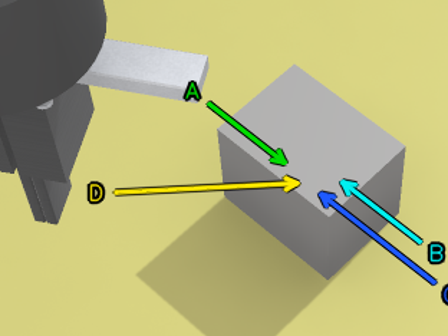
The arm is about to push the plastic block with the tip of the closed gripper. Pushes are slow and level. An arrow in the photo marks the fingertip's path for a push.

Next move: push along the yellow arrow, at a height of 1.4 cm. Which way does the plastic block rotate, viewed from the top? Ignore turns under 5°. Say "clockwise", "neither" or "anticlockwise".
clockwise
